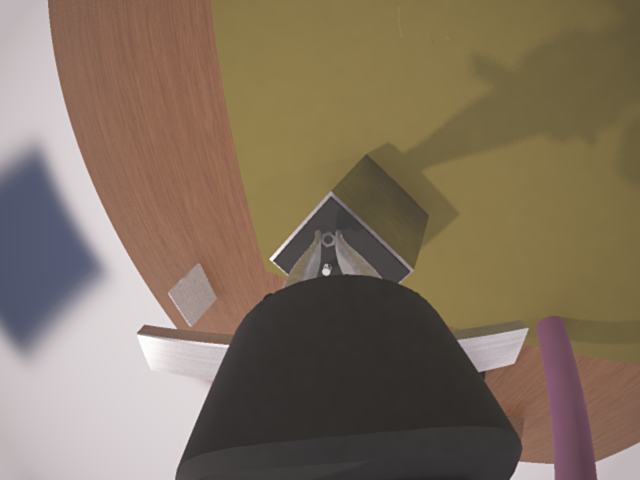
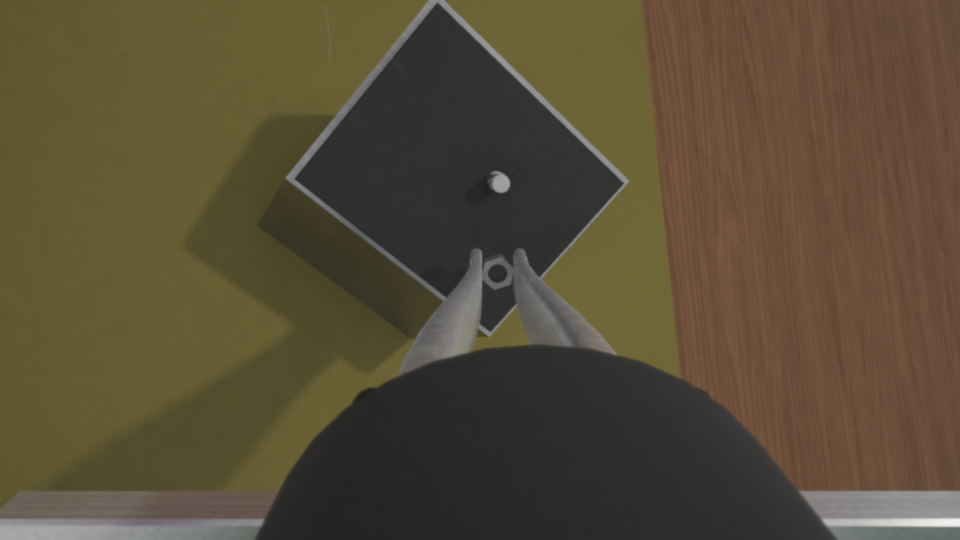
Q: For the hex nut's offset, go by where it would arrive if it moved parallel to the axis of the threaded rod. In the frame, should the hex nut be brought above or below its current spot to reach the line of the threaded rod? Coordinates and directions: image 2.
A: Above
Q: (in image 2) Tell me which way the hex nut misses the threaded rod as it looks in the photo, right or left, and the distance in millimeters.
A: Left, 2 millimeters
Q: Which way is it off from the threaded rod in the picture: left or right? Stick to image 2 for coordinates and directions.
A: Left
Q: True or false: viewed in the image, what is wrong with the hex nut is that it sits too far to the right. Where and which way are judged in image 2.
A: False
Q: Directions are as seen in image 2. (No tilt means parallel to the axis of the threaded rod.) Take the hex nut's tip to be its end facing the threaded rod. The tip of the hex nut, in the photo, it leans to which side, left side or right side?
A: right
